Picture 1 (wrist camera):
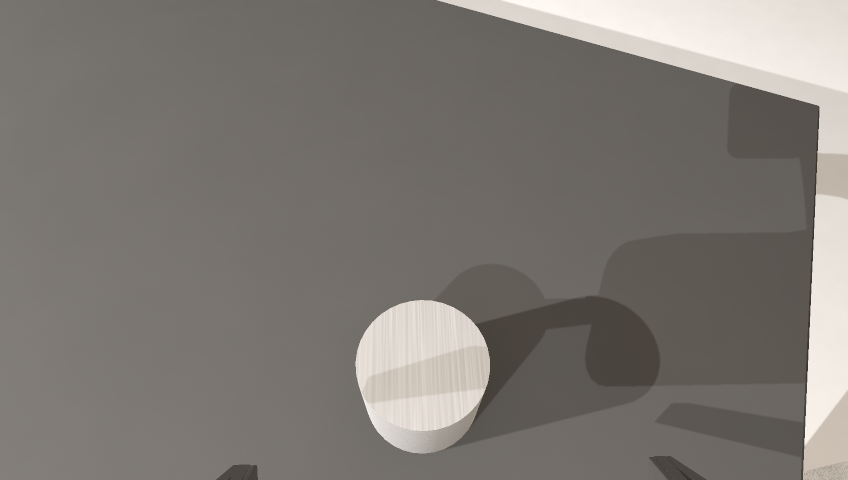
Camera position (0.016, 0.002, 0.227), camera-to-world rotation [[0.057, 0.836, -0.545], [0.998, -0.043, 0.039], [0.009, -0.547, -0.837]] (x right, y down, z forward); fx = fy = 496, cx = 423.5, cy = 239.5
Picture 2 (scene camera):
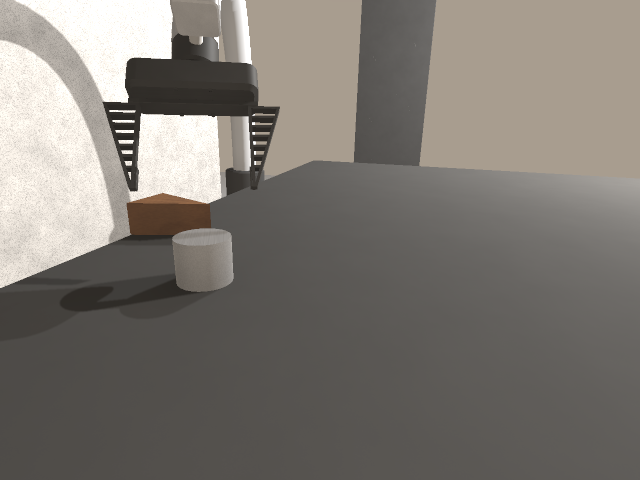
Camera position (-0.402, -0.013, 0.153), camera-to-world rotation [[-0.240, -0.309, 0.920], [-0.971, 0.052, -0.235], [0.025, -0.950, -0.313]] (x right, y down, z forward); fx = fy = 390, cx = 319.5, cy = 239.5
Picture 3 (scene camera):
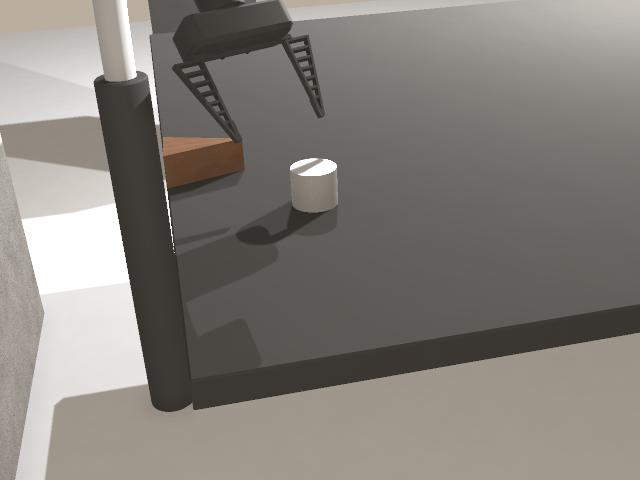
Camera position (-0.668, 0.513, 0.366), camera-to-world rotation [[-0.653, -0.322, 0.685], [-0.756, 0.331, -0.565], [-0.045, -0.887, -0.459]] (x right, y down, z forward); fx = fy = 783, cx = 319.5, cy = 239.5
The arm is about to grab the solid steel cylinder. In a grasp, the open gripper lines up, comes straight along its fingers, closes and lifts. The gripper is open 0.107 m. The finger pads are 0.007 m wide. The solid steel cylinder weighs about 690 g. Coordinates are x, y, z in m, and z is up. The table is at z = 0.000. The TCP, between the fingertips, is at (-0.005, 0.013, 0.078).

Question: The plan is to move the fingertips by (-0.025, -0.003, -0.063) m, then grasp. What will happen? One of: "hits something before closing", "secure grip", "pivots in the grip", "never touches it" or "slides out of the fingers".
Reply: slides out of the fingers

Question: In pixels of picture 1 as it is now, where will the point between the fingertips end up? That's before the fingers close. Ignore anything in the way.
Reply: (432, 428)

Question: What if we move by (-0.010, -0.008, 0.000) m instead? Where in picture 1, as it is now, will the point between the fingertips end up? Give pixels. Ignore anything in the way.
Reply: (422, 435)

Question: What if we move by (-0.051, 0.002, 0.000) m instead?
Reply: (446, 304)

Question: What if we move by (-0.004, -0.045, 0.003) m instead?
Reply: (288, 466)

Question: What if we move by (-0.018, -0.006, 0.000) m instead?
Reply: (427, 408)

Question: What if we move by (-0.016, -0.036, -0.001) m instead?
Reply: (327, 419)

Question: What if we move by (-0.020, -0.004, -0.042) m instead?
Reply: (432, 431)

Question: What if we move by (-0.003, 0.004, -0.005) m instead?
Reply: (465, 461)
